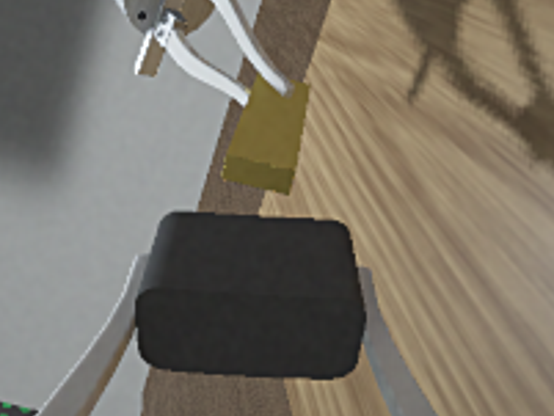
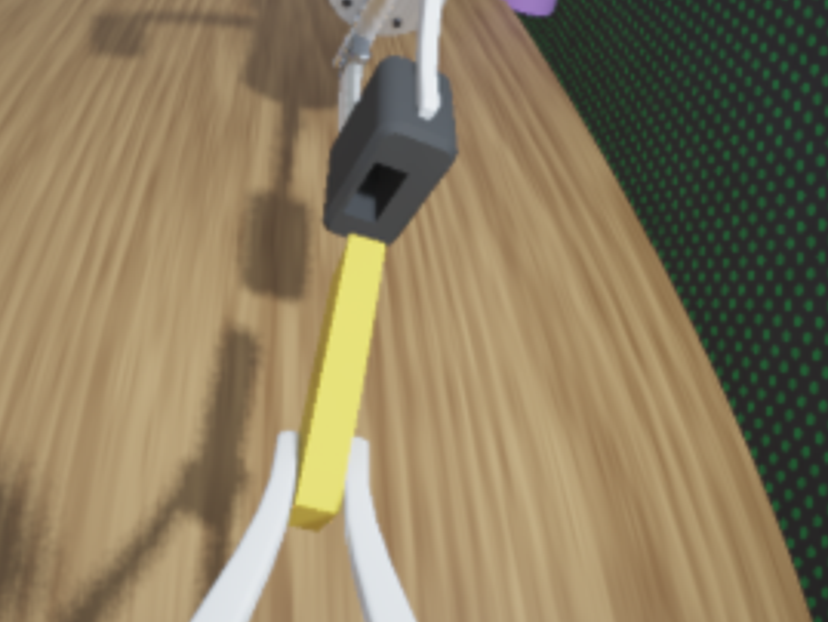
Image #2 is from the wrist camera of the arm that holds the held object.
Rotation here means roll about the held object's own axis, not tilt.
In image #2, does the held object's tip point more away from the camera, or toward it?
away
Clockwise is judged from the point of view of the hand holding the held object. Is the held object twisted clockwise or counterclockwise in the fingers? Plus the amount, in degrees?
clockwise, 10.6°
